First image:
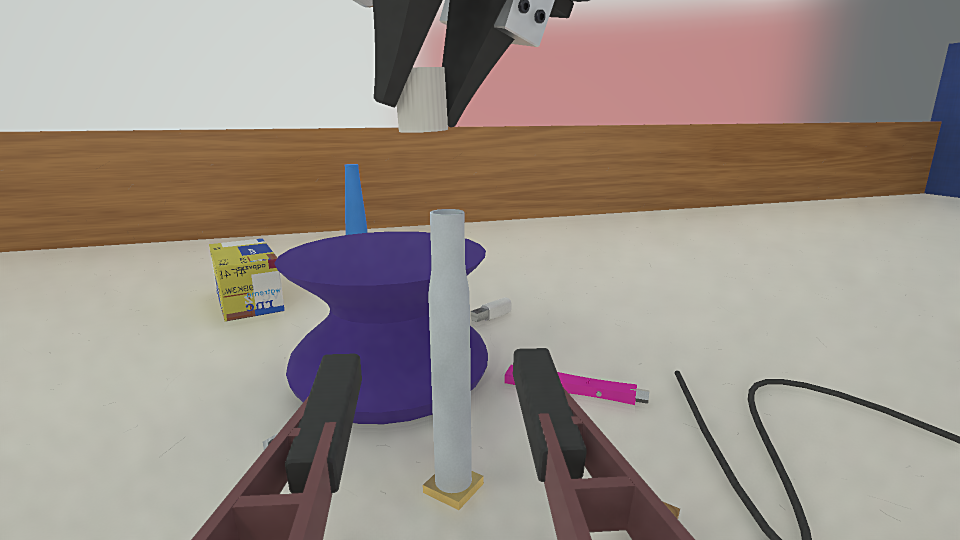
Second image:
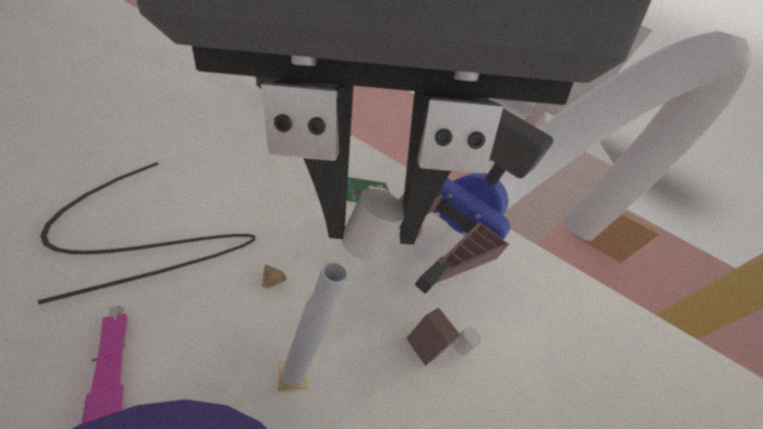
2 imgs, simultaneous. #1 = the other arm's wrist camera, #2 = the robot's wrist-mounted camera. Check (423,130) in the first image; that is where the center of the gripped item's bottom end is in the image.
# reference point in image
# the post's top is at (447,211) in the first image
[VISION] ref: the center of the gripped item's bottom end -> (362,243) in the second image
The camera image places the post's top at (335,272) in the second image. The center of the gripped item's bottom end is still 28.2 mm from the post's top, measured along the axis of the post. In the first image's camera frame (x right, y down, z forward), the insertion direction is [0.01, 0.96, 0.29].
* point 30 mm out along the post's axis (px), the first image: (445,125)
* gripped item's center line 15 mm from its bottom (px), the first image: (420,84)
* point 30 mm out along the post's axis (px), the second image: (354,225)
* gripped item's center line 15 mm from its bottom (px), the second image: (377,215)
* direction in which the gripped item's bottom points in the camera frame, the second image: [-0.40, 0.71, 0.58]
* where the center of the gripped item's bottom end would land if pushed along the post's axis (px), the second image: (342,286)
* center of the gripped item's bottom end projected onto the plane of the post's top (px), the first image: (426,211)
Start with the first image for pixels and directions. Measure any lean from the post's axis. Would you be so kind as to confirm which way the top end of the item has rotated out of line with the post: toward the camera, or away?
Toward
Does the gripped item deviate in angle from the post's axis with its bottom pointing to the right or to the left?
right
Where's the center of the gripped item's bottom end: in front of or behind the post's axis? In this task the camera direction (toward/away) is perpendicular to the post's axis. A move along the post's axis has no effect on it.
behind
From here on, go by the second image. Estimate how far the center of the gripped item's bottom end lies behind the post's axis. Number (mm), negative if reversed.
-5.5
